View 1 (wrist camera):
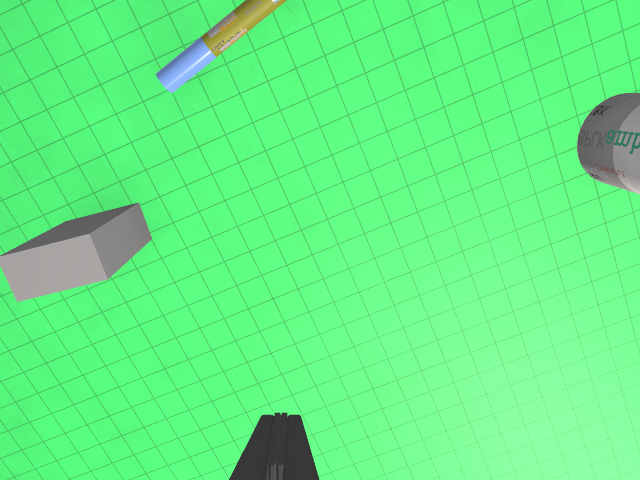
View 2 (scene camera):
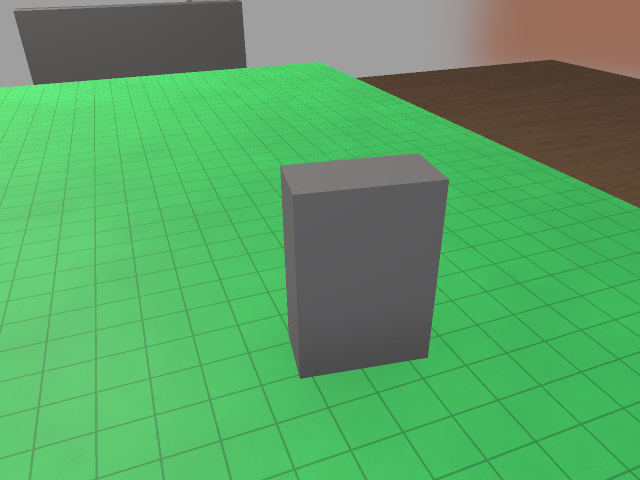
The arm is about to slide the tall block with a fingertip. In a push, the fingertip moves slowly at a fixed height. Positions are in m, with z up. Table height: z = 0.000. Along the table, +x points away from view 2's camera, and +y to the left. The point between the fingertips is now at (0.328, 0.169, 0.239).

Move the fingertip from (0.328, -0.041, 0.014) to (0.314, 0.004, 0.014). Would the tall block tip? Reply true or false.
false

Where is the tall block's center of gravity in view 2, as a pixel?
(358, 267)
